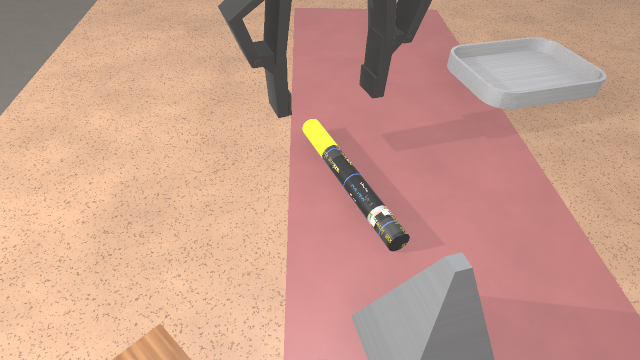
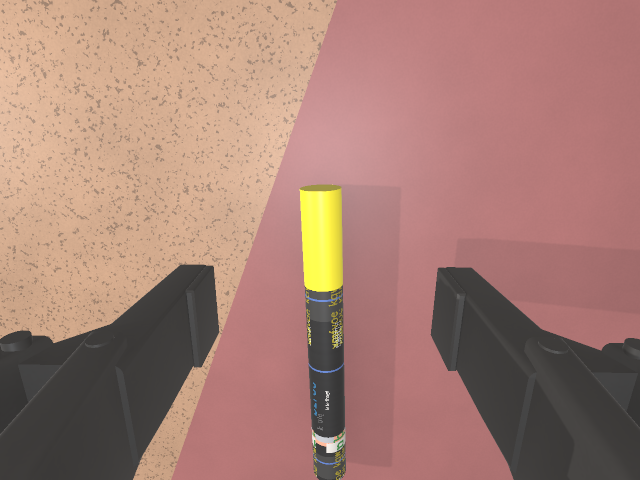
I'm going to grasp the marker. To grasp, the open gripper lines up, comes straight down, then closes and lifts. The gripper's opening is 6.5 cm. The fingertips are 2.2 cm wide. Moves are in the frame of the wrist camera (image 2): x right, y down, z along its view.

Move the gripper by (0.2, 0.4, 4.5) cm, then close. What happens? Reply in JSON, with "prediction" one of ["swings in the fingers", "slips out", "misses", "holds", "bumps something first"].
{"prediction": "holds"}

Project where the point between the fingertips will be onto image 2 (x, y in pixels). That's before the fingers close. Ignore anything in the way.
(328, 293)

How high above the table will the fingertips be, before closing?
0.8 cm
